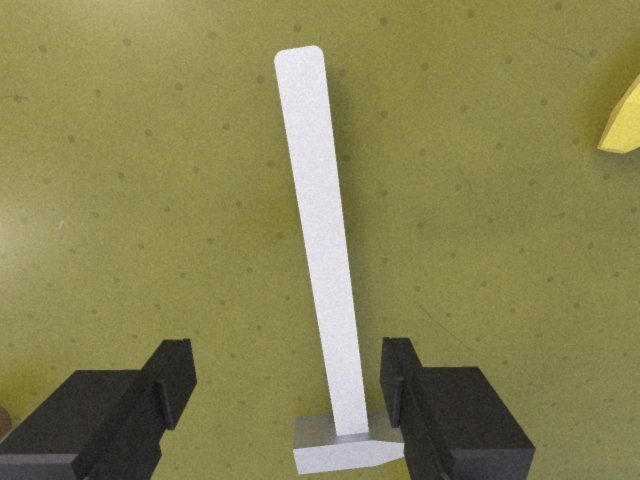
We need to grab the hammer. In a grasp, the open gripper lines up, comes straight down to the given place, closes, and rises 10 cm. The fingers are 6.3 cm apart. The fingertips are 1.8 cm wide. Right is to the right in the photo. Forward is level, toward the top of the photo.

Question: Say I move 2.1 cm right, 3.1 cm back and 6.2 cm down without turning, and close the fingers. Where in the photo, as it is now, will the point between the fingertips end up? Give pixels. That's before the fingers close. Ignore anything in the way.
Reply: (336, 327)

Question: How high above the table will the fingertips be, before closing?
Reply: 0.8 cm

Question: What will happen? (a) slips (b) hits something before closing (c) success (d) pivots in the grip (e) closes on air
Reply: c

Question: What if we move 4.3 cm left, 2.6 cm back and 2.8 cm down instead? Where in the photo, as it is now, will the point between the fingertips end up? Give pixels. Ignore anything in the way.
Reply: (200, 364)

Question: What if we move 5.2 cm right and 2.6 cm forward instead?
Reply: (451, 290)

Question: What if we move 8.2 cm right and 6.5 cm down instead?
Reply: (449, 275)

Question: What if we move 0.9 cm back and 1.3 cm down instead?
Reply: (291, 356)

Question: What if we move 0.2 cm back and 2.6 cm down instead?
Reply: (293, 321)

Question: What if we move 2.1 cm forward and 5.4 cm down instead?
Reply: (296, 247)

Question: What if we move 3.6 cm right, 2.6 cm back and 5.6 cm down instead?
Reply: (365, 327)

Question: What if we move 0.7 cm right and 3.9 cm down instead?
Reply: (311, 300)
